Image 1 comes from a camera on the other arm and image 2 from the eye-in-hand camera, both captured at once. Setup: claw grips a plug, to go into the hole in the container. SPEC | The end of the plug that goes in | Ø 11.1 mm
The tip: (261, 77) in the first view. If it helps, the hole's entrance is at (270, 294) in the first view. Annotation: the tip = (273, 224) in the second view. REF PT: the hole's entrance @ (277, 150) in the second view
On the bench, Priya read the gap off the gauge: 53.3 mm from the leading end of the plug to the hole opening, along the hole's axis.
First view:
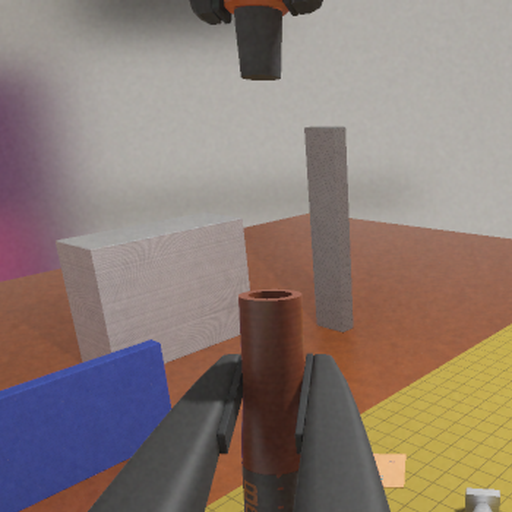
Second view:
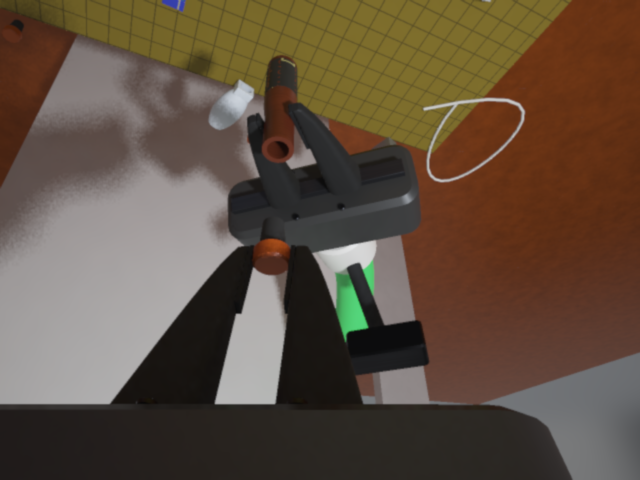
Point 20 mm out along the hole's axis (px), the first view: (267, 217)
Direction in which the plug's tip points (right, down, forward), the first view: [0.00, 0.96, 0.28]
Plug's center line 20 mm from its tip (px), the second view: (271, 259)
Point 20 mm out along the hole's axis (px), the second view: (276, 174)
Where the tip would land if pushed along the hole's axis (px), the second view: (277, 150)
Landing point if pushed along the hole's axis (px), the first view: (270, 294)
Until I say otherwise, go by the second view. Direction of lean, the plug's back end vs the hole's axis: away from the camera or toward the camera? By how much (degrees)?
0°
